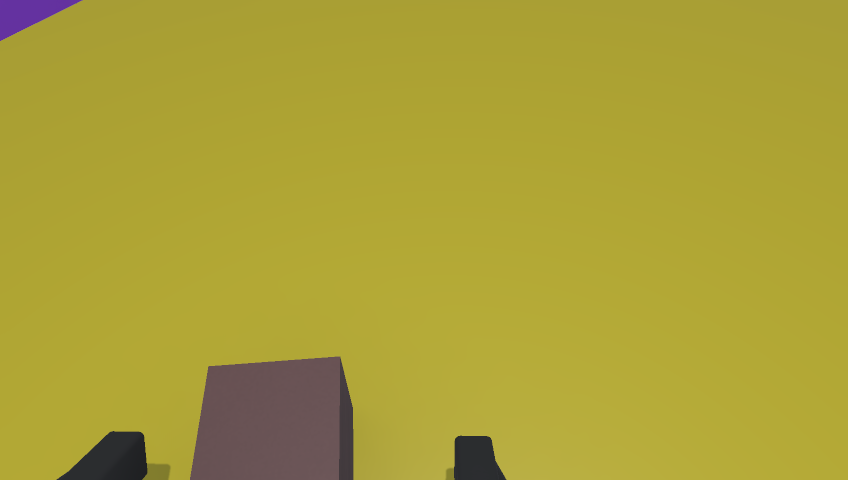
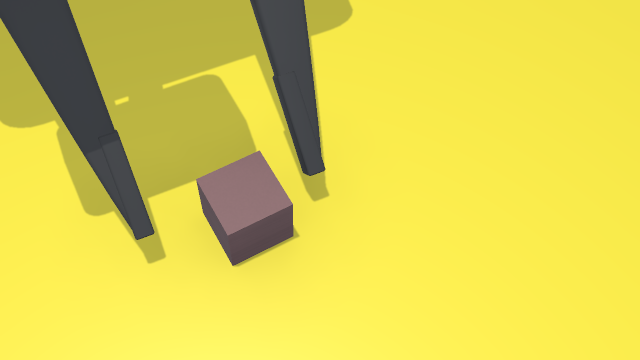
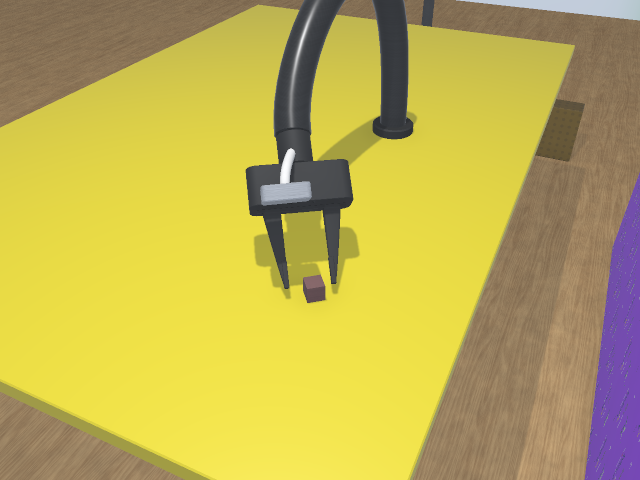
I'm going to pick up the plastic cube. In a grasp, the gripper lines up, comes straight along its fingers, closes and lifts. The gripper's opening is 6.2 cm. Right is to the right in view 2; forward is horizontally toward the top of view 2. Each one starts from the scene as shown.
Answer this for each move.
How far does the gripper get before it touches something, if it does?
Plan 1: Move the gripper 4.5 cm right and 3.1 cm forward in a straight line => About 2.2 cm
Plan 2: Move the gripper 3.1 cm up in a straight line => All the way
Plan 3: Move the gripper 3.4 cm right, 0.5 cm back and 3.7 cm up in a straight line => All the way
